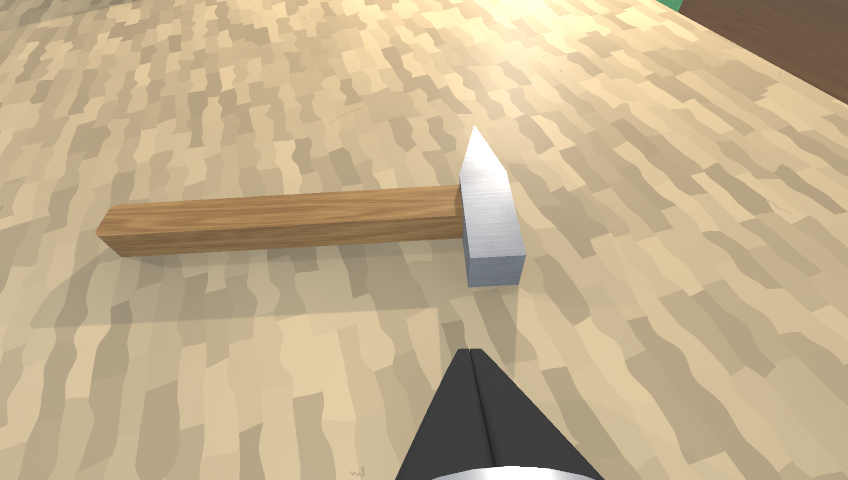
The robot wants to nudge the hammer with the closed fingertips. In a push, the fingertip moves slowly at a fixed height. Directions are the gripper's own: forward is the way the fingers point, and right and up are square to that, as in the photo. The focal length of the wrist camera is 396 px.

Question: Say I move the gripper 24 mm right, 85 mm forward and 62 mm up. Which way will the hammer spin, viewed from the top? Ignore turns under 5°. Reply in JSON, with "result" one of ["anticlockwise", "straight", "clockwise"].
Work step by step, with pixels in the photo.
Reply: The push goes from (469, 363) to (499, 169).
In the photo, it goes mostly up.
The center of mass is at (461, 212). Projected to the push's height, it's at (461, 206).
The push's line passes right of the center of mass.
Pushing up, right of the center of mass, turns it counterclockwise.
Answer: {"result": "anticlockwise"}

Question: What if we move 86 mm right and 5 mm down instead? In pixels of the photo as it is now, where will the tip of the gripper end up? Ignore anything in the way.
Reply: (702, 369)

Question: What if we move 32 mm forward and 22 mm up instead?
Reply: (462, 277)

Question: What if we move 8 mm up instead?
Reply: (469, 344)

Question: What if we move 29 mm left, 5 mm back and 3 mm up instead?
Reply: (389, 367)
